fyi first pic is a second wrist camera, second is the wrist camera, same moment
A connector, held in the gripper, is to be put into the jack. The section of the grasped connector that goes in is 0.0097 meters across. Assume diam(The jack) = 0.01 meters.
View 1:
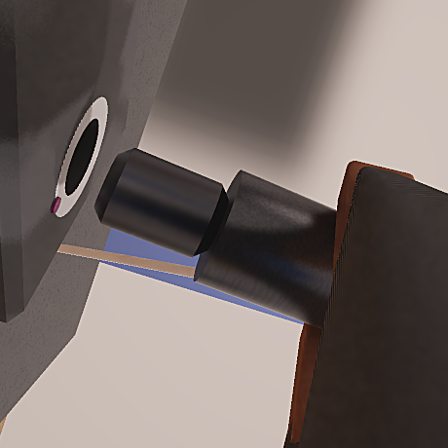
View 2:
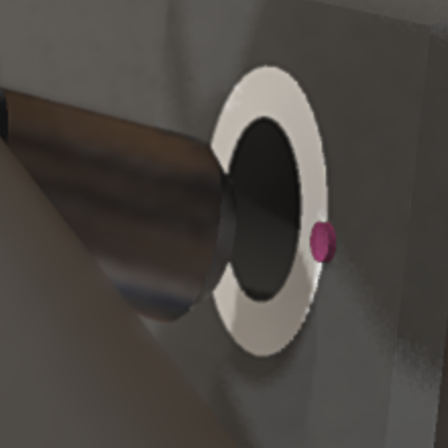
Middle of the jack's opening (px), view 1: (82, 156)
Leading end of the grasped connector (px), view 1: (106, 180)
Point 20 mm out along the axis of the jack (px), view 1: (240, 208)
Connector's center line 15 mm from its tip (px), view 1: (225, 227)
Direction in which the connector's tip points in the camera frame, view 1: [-0.89, -0.39, -0.25]
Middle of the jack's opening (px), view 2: (261, 208)
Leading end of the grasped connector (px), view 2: (207, 236)
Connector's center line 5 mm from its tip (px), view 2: (114, 211)
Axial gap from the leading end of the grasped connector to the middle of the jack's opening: 4.1 mm
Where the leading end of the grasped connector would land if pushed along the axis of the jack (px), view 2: (284, 244)
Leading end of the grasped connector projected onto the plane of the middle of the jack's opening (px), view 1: (71, 169)

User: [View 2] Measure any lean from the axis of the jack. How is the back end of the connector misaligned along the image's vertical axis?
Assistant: Tilted up

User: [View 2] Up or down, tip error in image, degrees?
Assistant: Down 8°

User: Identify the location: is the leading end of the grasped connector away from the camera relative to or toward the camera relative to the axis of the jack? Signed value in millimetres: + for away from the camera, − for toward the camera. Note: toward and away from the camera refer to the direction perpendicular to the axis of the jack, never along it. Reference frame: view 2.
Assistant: -2.9

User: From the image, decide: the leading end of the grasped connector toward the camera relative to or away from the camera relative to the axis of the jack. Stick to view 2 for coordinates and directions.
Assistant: Toward

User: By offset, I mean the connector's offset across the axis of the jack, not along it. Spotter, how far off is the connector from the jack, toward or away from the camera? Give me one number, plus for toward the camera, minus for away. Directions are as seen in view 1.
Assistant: +2.9 mm

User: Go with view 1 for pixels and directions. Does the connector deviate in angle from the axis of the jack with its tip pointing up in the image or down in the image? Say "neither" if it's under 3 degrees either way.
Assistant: Up
